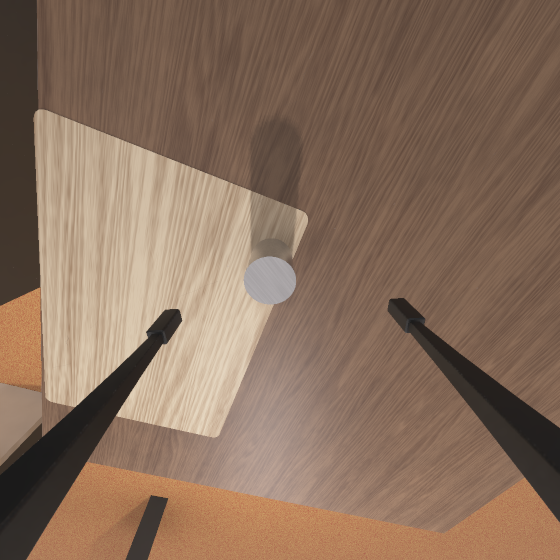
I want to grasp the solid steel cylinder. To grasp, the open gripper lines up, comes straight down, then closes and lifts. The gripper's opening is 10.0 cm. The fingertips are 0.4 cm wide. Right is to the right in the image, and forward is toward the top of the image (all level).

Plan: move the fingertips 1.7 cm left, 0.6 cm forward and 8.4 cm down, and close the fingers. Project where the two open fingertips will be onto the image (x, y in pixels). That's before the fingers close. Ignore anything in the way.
(198, 251) and (322, 245)

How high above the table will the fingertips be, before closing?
3.2 cm

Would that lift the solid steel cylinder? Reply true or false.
false

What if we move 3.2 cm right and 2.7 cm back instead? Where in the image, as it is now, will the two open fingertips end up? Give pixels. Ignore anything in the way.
(249, 357) and (438, 348)

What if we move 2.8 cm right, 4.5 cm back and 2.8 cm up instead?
(236, 433) and (457, 424)
